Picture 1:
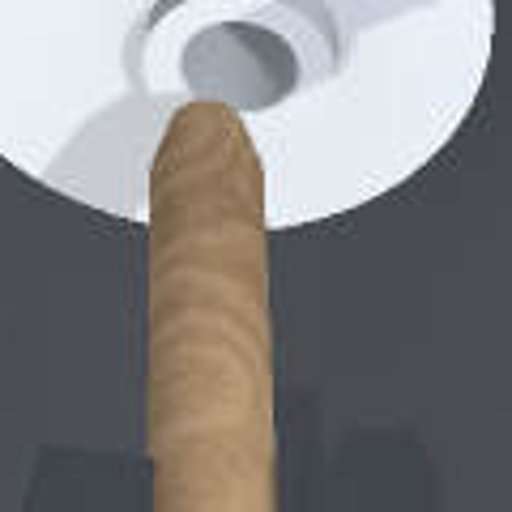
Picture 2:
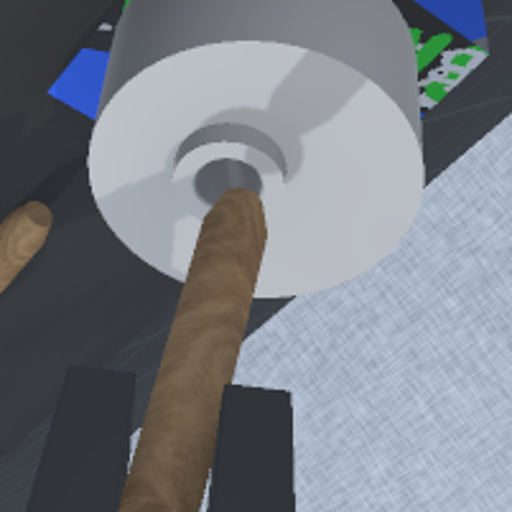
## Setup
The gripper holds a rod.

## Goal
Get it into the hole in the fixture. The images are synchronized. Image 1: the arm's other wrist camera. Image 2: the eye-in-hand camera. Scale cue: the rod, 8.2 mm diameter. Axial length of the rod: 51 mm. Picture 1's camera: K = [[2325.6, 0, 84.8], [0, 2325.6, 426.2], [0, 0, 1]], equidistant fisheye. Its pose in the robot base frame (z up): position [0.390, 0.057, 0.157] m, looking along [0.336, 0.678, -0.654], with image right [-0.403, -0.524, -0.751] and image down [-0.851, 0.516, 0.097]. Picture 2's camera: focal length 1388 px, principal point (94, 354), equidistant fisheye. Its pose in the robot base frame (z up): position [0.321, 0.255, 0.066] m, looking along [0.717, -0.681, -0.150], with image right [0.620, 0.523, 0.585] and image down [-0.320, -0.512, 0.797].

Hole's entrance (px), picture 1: (238, 70)
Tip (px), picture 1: (206, 127)
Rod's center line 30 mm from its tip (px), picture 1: (211, 429)
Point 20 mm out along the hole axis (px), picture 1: (212, 250)
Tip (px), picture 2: (241, 204)
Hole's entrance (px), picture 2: (228, 185)
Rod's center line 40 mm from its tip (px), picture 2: (176, 447)
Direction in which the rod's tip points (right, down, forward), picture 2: [0.25, -0.72, 0.65]
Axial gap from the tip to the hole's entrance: 5.2 mm
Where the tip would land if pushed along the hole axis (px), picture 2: (244, 178)
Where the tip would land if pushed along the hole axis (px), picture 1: (212, 84)
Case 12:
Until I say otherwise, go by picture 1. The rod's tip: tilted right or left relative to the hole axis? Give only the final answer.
Left
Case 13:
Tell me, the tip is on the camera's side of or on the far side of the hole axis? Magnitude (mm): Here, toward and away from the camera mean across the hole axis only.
Far side, 1.7 mm
